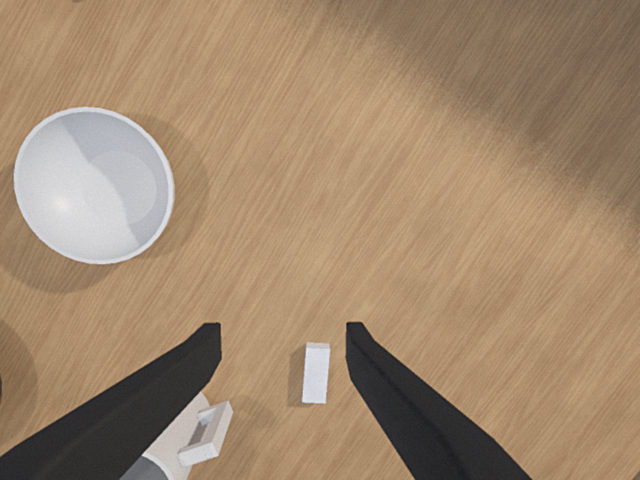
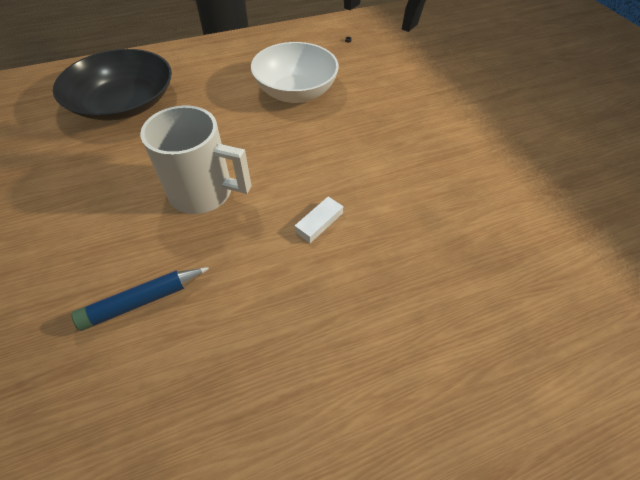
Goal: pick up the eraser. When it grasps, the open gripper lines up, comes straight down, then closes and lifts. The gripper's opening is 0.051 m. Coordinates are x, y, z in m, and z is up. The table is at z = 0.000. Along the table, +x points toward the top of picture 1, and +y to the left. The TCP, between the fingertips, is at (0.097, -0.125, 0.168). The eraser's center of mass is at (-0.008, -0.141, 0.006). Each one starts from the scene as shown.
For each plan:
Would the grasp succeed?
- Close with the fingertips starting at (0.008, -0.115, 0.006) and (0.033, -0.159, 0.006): No.
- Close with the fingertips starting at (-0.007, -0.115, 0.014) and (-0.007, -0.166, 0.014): No.
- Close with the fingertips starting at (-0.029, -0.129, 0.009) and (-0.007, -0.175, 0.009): No.
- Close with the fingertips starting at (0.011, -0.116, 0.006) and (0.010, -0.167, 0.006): Yes.
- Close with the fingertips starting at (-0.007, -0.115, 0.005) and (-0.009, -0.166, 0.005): Yes.
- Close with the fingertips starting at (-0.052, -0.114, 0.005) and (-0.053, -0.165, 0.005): No.
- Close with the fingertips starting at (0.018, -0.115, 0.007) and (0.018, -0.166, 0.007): Yes.
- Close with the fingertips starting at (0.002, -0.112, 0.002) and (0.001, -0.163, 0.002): Yes.
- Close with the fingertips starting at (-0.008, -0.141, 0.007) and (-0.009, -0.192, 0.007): No.
